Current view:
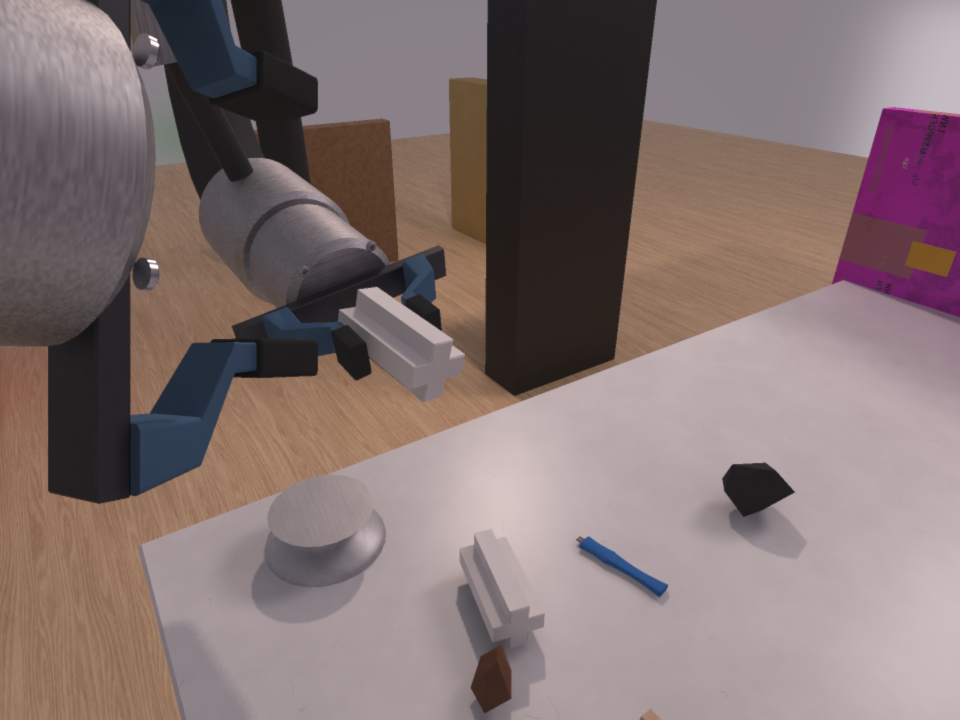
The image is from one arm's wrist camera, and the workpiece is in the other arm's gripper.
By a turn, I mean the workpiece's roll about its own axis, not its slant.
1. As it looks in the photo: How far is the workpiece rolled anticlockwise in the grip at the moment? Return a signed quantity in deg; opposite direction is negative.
-18
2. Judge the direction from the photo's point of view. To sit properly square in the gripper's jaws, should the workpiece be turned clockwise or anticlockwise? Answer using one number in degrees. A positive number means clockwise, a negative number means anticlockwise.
-18
